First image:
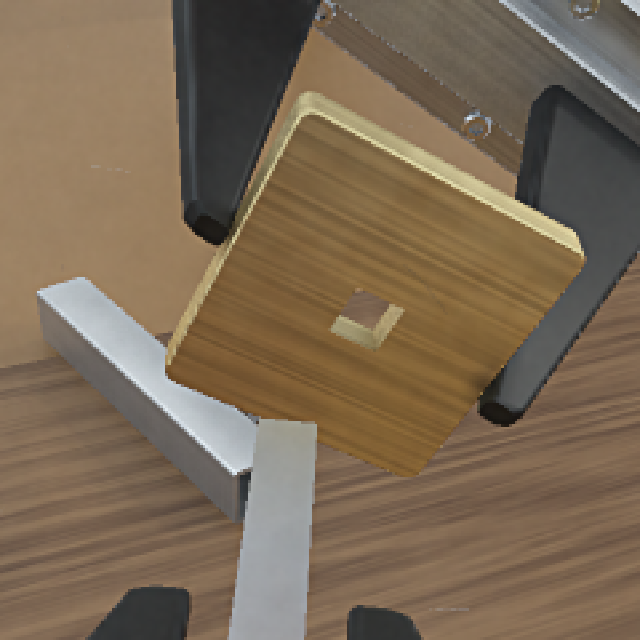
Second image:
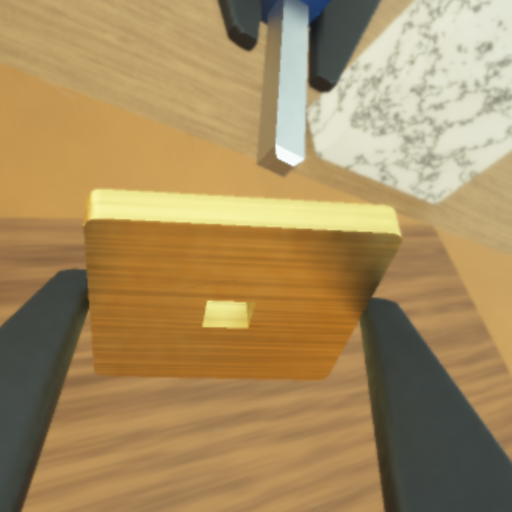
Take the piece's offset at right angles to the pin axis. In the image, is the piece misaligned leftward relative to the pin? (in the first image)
No
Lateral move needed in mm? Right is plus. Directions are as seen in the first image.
-9 mm
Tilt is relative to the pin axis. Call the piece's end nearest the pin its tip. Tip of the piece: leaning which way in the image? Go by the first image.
Right
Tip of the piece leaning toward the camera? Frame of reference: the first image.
No
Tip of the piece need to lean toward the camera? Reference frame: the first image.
Yes
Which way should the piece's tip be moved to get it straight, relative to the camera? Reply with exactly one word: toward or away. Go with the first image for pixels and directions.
toward
